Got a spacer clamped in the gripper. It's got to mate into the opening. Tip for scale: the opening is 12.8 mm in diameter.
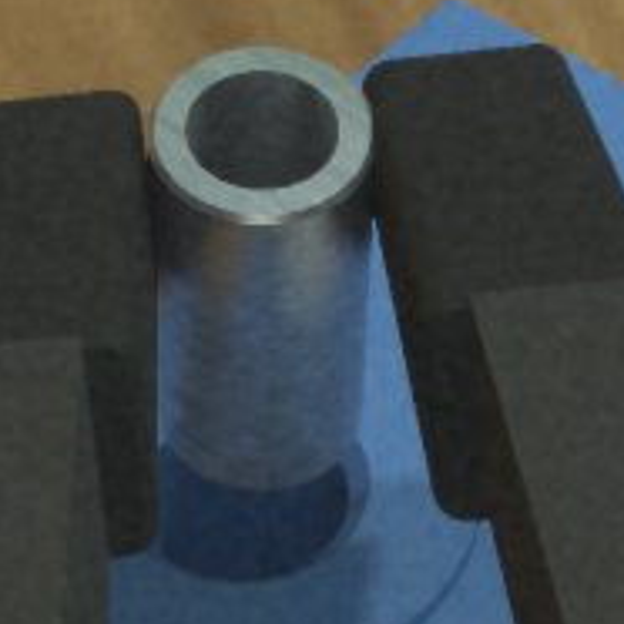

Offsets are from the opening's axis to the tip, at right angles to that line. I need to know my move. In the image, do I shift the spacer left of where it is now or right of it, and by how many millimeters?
Left of it, 1.4 mm
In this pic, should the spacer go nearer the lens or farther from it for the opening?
Nearer
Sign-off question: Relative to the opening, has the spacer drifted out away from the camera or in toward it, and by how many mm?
Out away from the camera, 1.4 mm
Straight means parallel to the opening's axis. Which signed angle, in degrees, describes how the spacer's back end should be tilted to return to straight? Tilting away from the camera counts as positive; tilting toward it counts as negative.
+8°
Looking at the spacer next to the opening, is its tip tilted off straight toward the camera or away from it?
Its tip is tilted off away from the camera.
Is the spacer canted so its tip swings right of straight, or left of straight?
Left
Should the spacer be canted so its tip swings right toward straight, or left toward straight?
Right
